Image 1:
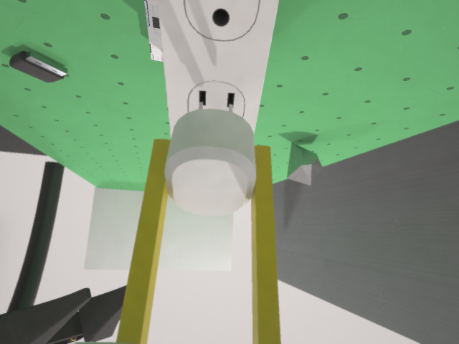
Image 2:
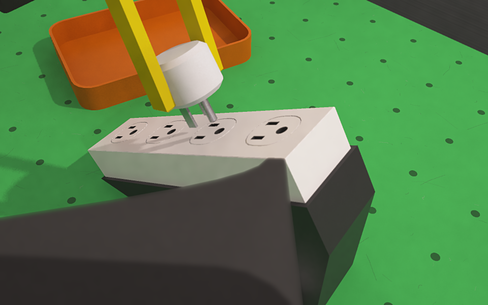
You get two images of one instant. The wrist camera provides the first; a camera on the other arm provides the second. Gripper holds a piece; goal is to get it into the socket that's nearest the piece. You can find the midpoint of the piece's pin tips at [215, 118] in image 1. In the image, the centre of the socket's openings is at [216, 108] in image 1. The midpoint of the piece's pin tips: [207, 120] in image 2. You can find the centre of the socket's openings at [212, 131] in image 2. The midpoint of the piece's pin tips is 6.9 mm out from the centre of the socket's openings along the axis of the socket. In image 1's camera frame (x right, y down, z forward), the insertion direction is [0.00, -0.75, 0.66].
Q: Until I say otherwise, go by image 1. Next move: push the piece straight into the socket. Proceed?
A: Yes. It's lined up and straight, so slide it straight in.
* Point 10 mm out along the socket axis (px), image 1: [215, 122]
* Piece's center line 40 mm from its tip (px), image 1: [210, 188]
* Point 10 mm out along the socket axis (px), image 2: [204, 116]
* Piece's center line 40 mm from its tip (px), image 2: [172, 56]
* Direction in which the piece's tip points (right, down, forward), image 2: [0.42, 0.81, 0.42]
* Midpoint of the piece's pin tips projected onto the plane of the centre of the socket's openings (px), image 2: [212, 131]
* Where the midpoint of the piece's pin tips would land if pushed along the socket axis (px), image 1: [216, 108]
